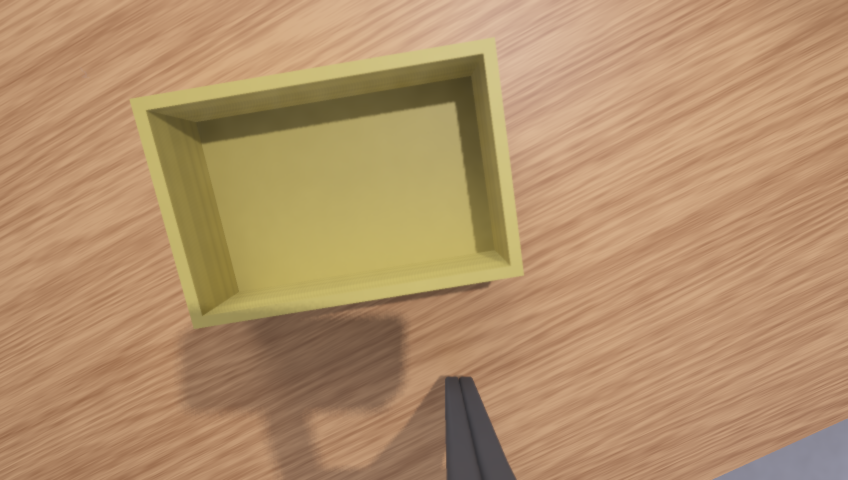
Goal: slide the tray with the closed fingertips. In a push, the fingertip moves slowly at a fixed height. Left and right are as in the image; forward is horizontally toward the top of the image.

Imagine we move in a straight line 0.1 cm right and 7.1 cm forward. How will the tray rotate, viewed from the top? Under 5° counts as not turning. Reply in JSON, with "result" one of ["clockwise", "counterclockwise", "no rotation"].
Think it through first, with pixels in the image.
The push goes from [458, 385] to [463, 216].
In the image, it goes mostly up.
The center of mass is at [346, 189].
The push's line passes right of the center of mass.
Pushing up, right of the center of mass, turns it counterclockwise.
Answer: {"result": "counterclockwise"}
